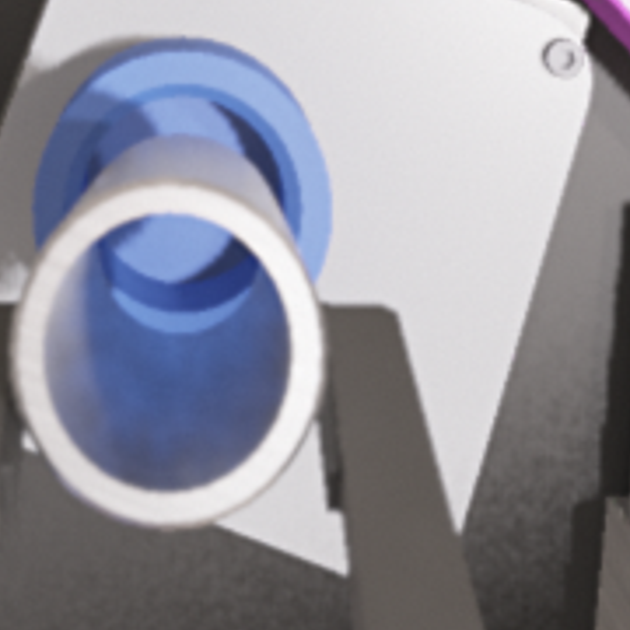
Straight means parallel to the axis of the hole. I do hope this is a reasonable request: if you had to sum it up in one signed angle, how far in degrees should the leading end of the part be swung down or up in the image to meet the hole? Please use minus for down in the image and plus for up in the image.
+8°
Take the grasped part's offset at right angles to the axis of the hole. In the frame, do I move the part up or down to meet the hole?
down
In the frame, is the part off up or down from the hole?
up
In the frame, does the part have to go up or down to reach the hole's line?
It has to go down in the frame.
